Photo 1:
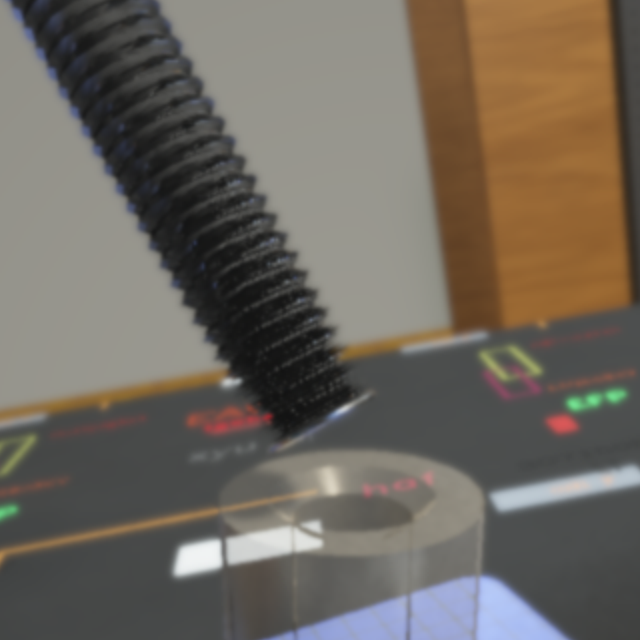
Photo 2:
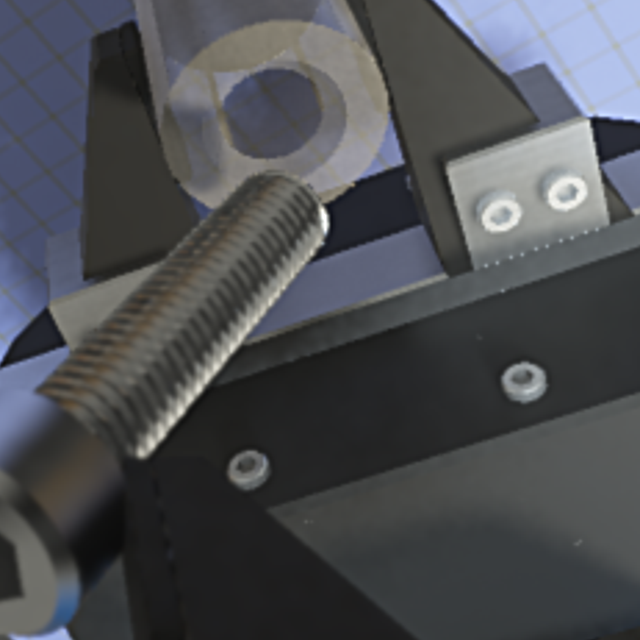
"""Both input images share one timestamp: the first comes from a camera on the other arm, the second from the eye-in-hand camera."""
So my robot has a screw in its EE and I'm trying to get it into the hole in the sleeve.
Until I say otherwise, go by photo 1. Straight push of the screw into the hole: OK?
No. Tilt the screw's tail end 29° right and 18° closer to the camera, pivoting on its tip. Shift the screw 2 mm right and 5 mm farther from the camera. Then push it straight in.
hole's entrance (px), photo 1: [352, 496]
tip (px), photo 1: [324, 426]
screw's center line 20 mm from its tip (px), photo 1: [193, 195]
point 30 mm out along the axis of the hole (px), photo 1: [351, 122]
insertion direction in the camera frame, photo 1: [-0.02, 0.92, 0.38]
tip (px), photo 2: [281, 213]
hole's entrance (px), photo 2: [274, 124]
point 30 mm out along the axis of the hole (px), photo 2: [338, 314]
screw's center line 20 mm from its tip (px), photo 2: [188, 316]
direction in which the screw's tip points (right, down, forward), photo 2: [0.50, -0.43, 0.75]
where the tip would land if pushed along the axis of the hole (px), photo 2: [268, 169]
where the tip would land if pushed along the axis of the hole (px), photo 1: [325, 519]
